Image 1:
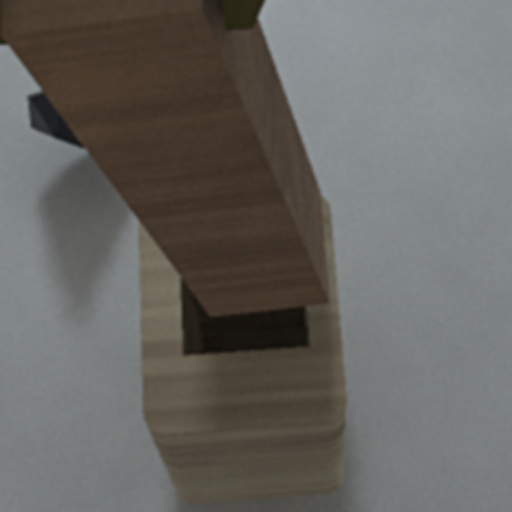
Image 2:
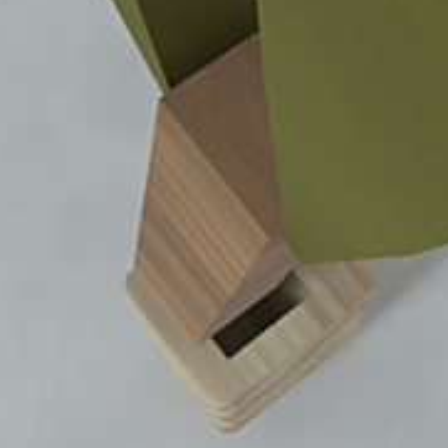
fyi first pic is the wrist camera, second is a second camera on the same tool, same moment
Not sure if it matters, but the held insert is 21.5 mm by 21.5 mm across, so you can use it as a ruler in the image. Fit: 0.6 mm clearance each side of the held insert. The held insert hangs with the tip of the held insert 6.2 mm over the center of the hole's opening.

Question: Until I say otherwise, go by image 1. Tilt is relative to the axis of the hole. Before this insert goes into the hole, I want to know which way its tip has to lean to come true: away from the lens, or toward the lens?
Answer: Toward the lens
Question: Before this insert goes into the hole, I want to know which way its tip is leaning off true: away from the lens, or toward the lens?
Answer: Away from the lens
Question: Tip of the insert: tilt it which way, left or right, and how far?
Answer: 7.6° to the left
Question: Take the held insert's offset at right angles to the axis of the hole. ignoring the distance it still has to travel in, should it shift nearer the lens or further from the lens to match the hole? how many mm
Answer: nearer the lens, 5 mm
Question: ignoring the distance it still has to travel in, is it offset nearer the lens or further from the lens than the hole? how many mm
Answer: further from the lens, 5 mm
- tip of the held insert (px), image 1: (266, 253)
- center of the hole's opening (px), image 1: (243, 292)
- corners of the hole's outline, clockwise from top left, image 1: (178, 239), (301, 231), (309, 347), (183, 355)
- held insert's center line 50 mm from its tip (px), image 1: (210, 146)
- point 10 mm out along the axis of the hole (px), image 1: (240, 272)
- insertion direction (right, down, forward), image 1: [0.00, 0.39, 0.92]
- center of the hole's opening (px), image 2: (237, 286)
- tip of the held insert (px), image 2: (205, 276)
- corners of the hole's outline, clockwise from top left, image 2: (163, 277), (246, 215), (312, 294), (228, 360)
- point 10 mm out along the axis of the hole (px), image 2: (237, 275)
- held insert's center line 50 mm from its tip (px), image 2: (230, 224)
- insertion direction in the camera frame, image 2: [-0.02, 0.35, 0.94]
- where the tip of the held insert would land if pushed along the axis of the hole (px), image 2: (206, 283)
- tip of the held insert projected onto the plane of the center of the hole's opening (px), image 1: (267, 266)
